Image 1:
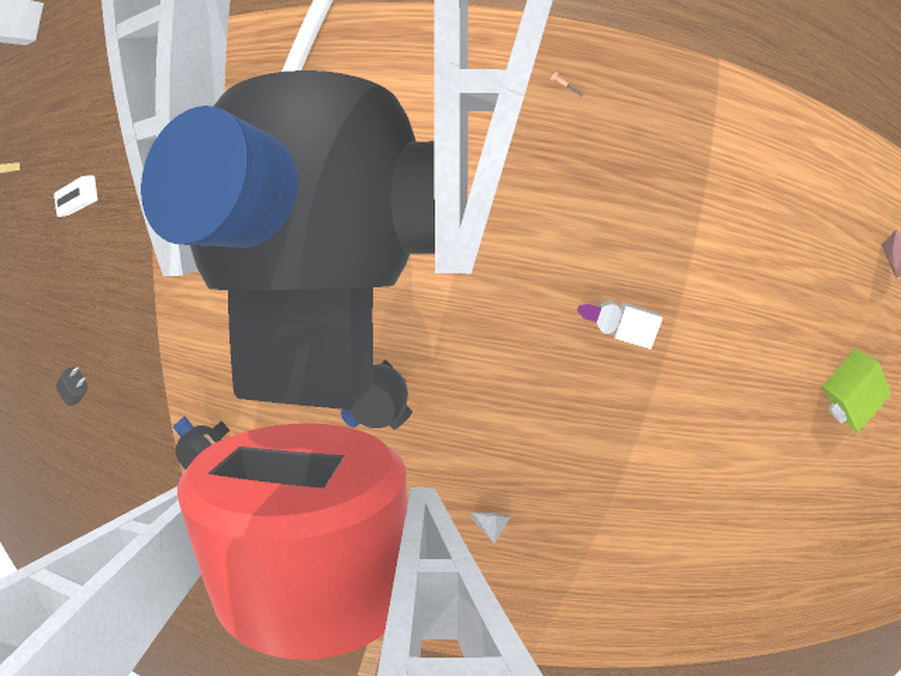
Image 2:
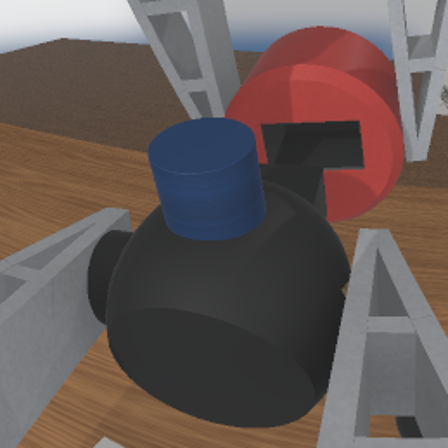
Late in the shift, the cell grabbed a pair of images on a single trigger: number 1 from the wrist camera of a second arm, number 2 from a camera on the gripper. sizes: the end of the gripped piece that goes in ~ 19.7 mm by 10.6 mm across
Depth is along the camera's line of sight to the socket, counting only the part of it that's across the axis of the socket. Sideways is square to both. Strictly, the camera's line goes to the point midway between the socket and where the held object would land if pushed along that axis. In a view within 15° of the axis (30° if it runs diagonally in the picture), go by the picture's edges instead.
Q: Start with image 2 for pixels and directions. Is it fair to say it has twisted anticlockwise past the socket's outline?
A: No
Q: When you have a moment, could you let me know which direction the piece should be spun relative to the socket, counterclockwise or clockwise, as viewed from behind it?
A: Counterclockwise
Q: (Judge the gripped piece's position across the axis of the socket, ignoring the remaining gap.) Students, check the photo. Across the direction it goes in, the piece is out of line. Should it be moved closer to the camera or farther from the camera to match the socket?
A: Closer
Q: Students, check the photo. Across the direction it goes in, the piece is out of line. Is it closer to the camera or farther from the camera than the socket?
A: Farther
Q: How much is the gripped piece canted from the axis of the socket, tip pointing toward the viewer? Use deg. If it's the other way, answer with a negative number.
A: 1.5
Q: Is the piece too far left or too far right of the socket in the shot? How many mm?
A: Left, 4.7 mm
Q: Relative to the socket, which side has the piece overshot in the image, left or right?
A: Left
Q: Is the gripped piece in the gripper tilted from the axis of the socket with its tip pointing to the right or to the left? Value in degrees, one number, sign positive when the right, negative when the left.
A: 0.7
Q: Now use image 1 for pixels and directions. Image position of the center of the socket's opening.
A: (276, 465)
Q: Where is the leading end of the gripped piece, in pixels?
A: (304, 394)
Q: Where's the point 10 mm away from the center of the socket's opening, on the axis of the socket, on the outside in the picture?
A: (268, 408)
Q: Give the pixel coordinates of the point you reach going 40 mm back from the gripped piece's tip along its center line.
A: (306, 135)
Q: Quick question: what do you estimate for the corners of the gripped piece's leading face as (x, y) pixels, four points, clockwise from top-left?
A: (237, 398), (268, 382), (370, 390), (350, 409)
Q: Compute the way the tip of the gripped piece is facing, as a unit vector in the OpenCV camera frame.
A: [-0.02, 0.99, 0.16]
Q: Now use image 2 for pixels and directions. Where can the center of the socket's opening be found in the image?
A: (312, 147)
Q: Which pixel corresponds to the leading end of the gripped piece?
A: (275, 185)
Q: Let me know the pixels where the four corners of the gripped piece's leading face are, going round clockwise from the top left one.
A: (225, 161), (321, 165), (325, 208), (233, 203)
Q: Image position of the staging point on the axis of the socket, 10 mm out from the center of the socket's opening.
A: (305, 172)
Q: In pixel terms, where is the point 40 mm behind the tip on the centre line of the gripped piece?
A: (216, 350)
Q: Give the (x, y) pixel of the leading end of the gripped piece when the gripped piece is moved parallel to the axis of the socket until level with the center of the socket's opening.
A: (287, 153)
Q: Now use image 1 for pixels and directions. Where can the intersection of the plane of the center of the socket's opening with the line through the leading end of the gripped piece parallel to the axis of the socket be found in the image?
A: (311, 464)
